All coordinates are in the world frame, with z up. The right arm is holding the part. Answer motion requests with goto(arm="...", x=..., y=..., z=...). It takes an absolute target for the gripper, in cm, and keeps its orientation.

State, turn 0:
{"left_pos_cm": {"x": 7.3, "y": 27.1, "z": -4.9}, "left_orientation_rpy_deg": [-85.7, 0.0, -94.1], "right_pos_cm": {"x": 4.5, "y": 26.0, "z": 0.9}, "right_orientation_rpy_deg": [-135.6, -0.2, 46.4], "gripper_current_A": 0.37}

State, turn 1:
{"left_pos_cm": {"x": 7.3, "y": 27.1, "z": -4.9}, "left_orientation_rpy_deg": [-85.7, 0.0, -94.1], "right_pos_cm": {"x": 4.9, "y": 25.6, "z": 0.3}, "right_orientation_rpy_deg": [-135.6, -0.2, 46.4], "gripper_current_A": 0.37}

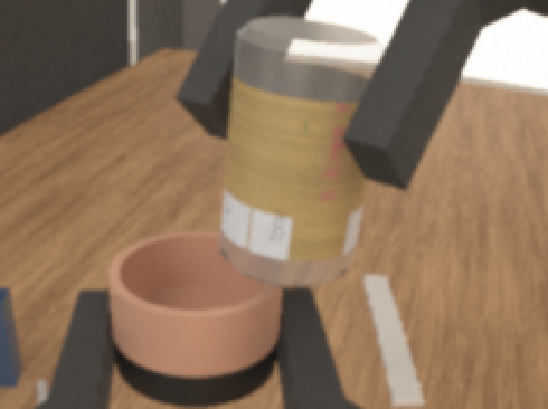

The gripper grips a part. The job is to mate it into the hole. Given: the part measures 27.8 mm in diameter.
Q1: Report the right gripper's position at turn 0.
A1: {"x": 4.5, "y": 26.0, "z": 0.9}
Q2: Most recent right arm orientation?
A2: [-135.6, -0.2, 46.4]
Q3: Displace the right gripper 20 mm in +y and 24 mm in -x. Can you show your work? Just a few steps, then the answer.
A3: Now at {"x": 4.9, "y": 25.6, "z": 0.3}
Move by {"x": -2.4, "y": 2.0, "z": 0.0}
x: 4.9 - 2.4 = 2.5
y: 25.6 + 2.0 = 27.6
z: 0.3 + 0.0 = 0.3
Answer: goto(arm="right", x=2.5, y=27.6, z=0.3)
